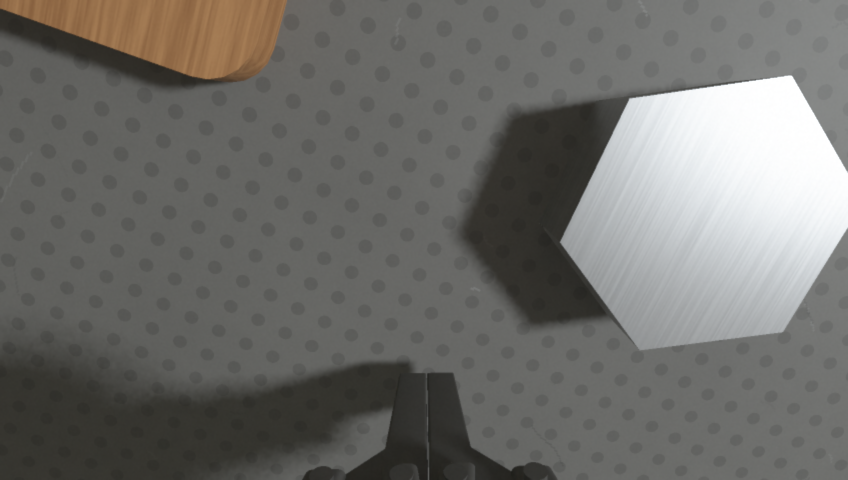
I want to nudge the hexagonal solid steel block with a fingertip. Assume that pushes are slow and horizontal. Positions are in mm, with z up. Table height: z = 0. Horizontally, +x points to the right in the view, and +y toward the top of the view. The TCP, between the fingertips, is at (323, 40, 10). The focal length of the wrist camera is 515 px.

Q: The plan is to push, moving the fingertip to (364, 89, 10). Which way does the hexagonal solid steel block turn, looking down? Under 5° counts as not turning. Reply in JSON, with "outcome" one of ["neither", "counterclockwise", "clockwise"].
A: {"outcome": "clockwise"}

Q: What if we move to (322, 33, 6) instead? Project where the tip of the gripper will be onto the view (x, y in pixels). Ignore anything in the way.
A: (421, 409)
